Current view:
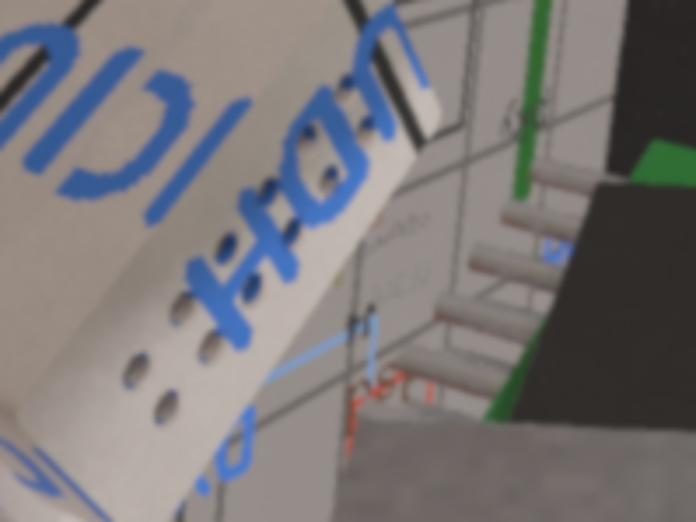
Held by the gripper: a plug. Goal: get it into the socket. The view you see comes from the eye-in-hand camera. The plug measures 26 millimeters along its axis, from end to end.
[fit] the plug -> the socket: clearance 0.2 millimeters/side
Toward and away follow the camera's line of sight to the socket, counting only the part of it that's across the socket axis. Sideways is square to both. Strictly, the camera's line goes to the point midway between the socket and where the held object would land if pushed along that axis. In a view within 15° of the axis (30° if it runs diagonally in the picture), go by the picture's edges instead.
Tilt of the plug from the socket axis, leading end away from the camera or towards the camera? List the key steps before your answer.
If it were straight, the plug would be seen about 62° from end-on
It's seen about 70° from end-on
Its back end leans 70 - 62 = 8° away from the camera, so its leading end points towards the camera
Answer: Towards
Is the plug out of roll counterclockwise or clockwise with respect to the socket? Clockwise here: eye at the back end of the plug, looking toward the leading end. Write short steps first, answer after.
Across its leading end, its midline runs from x=366, y=442 to x=535, y=195
Matched to the socket, that would run from x=374, y=476 to x=531, y=160
So it's rolled about 17° clockwise
Answer: Clockwise
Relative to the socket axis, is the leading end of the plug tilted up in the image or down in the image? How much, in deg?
3 deg down
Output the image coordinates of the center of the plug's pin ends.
x=458, y=307
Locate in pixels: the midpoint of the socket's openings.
x=262, y=241
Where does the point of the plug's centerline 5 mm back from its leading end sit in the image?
x=524, y=326
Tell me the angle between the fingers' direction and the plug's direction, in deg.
72
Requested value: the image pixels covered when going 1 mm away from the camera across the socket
8.1
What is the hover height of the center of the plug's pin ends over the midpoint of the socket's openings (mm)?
17.1
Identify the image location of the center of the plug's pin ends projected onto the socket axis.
x=457, y=309
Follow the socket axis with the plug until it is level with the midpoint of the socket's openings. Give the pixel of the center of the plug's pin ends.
x=264, y=239
